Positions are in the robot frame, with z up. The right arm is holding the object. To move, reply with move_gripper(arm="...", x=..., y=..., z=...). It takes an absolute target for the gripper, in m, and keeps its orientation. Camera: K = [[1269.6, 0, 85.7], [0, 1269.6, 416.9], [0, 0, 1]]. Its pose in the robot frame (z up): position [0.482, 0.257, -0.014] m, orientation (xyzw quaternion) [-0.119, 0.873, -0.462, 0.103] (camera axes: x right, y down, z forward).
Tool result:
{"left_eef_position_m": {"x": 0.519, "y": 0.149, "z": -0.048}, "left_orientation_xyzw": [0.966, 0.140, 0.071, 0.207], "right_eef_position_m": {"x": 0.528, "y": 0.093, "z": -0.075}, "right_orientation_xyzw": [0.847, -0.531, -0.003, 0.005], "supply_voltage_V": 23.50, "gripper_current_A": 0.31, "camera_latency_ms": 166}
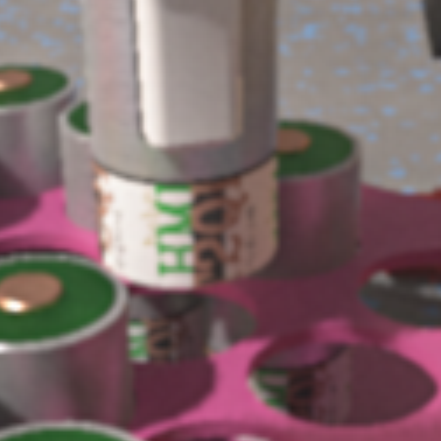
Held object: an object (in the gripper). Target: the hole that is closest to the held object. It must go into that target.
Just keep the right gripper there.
move_gripper(arm="right", x=0.528, y=0.093, z=-0.075)
